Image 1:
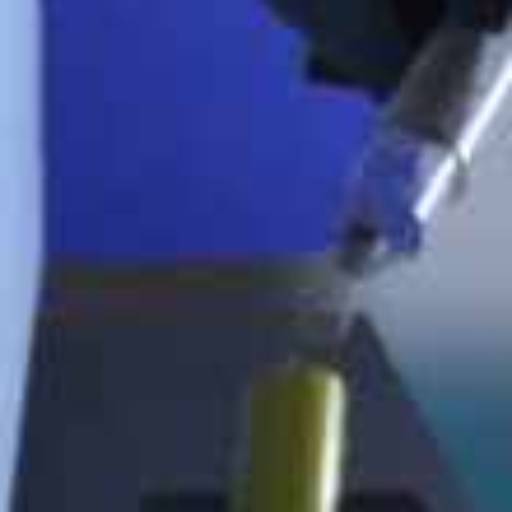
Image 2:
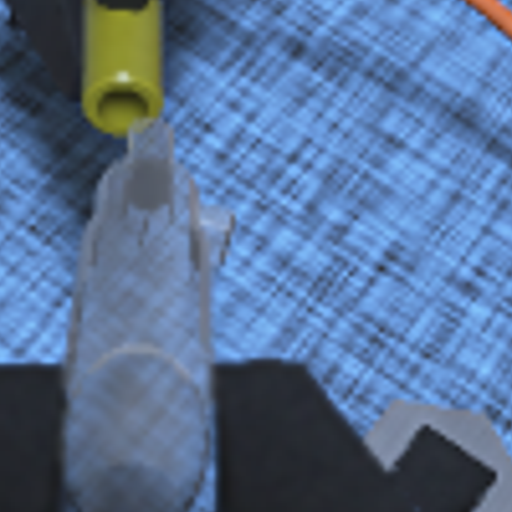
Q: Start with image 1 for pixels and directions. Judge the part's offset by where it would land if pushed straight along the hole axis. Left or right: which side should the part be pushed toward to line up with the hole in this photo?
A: left
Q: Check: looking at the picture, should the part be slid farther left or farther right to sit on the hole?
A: Farther left
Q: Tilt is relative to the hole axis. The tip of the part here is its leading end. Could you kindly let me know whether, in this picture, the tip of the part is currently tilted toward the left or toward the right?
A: The tip is tilted toward the left.
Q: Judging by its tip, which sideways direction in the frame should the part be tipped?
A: Right
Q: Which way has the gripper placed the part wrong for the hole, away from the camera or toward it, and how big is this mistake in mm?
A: Toward the camera, 2.6 mm.
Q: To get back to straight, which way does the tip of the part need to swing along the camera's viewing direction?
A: Away from the camera
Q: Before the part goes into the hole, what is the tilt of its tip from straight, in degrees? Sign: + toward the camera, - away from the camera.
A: +6°
